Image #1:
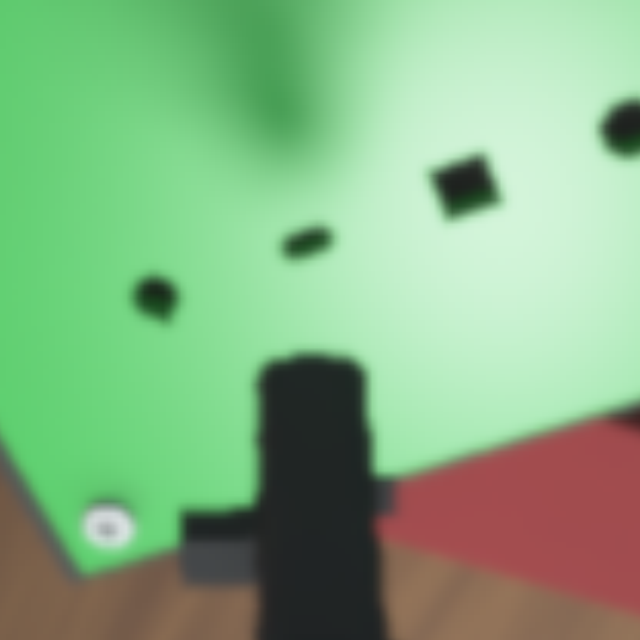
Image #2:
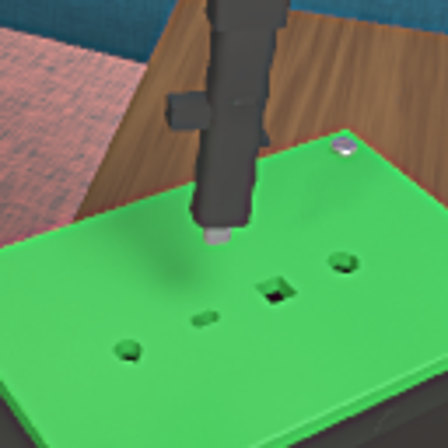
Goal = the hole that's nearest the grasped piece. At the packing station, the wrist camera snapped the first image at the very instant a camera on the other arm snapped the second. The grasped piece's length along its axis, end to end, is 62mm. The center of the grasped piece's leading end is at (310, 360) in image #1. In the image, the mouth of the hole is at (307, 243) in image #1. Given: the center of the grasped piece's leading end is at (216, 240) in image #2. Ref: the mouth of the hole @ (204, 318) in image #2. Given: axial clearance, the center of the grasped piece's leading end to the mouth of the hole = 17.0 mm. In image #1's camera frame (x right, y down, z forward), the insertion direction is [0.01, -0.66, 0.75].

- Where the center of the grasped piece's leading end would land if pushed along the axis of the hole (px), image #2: (208, 323)
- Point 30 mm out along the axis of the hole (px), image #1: (301, 441)
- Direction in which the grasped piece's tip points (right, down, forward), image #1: [-0.02, -0.65, 0.76]

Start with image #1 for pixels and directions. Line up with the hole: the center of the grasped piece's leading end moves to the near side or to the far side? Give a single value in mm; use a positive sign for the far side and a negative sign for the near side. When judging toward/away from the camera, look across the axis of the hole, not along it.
-1.1
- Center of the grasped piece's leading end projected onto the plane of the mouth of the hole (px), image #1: (312, 254)

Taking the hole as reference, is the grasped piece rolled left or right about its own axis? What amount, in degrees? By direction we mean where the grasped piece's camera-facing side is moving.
Can't tell exactly from this view: probably between 5 degrees right and 36 degrees right. A closer look or another angle would help.
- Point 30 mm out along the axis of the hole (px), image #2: (218, 168)
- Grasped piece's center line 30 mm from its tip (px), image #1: (320, 594)

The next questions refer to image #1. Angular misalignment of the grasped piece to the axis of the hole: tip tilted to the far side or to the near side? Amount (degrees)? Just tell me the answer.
Far side, 1 degree
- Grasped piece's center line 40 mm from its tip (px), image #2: (246, 13)
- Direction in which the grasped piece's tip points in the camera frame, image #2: [-0.09, 0.85, 0.51]

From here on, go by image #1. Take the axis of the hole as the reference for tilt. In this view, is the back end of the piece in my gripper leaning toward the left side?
No

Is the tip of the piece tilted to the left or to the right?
The tip is tilted to the left.

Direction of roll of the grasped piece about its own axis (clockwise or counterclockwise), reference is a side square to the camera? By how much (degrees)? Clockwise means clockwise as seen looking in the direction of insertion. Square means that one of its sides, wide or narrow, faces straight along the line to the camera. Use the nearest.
Hard to tell from this view: somewhere between 6 degrees clockwise and 25 degrees counterclockwise. I'd look again from closer, or from another side.
